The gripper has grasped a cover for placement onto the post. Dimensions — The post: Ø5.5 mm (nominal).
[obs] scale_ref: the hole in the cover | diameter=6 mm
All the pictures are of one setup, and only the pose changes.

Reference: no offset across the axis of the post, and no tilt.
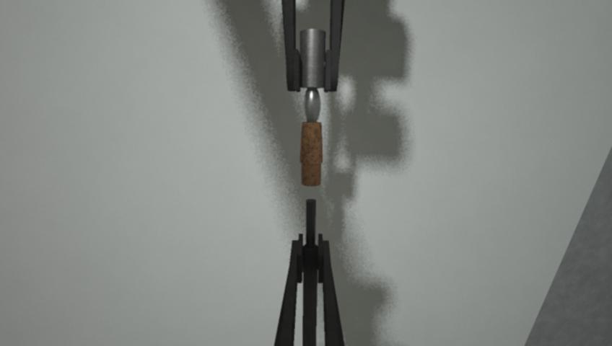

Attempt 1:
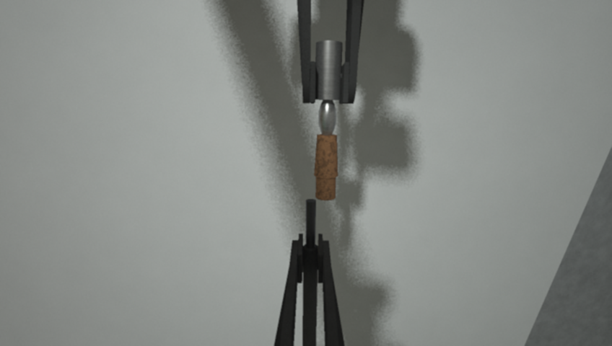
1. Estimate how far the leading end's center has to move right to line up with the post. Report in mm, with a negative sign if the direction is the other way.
-7.5
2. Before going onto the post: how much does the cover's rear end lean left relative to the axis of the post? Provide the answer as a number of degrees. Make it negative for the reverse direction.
0
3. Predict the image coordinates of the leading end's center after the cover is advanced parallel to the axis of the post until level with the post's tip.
(325, 204)
